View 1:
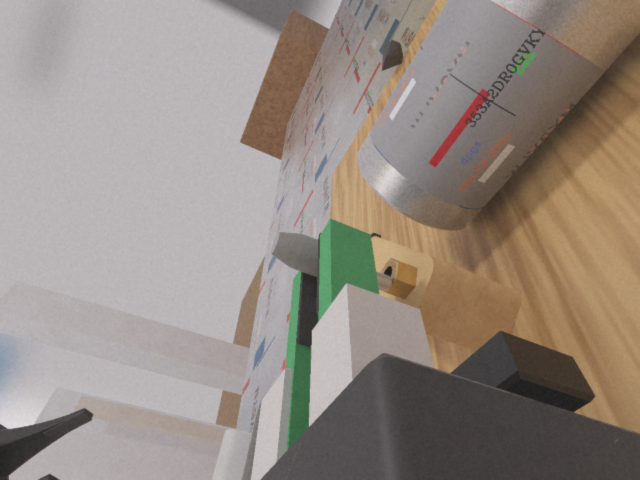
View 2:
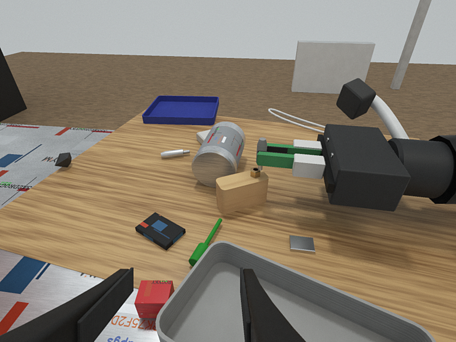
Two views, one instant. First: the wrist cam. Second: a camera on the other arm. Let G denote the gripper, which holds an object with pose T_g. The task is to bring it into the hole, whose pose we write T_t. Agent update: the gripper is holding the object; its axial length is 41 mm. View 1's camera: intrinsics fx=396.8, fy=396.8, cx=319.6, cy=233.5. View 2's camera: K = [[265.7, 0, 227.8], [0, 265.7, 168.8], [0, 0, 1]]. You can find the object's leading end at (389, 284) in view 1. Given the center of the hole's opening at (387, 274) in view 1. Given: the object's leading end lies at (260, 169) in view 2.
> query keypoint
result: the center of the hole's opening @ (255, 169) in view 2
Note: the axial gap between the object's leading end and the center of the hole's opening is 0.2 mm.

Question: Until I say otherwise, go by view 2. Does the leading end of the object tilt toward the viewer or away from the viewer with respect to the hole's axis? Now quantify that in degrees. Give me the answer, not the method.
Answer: 0°
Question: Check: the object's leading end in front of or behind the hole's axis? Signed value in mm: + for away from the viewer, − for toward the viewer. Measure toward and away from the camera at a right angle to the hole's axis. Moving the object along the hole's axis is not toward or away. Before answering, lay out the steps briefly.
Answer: View 2: leading end at (260, 169), hole at (255, 169)
View 1: leading end at (389, 284), hole at (387, 274)
Let g be the gap along the axis, d the offset away from view 2's camera, and s the offset to the right in view 2
s ≈ 5.2 mm
In view 2 it looks 0.0 mm out along the axis: 0.83 g + 0.56 d - 0.01 s = 0.0
In view 1 it looks -1.7 mm out along the axis: 0.9 g - 0.24 d - 0.36 s = -1.7
Solving: g = 0.2 mm, d = -0.1 mm
=> -0.1
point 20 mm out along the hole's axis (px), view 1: (335, 255)
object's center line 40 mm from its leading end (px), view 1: (278, 244)
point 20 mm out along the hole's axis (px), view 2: (256, 155)
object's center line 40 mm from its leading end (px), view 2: (262, 139)
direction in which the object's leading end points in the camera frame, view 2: [0.00, 0.83, 0.56]
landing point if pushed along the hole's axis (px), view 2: (260, 169)
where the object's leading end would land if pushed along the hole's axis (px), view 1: (389, 284)
